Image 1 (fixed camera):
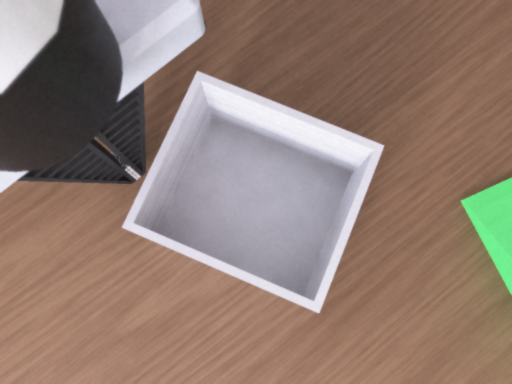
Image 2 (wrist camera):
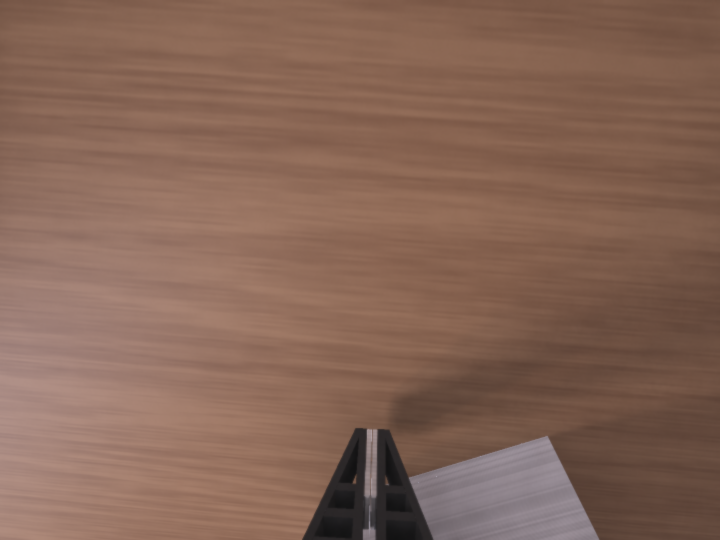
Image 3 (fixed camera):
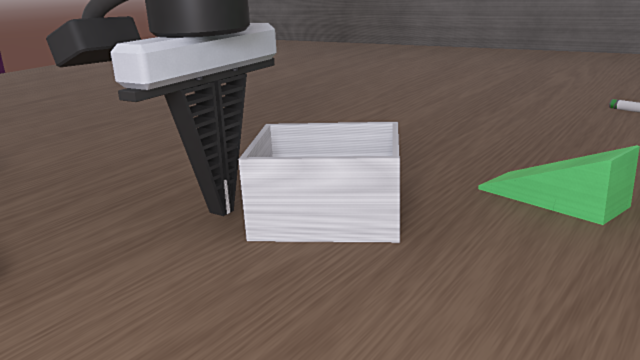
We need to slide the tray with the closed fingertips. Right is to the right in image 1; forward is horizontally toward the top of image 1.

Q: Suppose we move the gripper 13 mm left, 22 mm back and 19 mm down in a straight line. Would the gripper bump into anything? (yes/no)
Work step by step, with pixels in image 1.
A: Path of the gripper's tip: (132, 170) to (117, 210)
Height above the table: 7 mm to -12 mm
After 12 mm, a finger hits the table at (120, 177).
Answer: yes
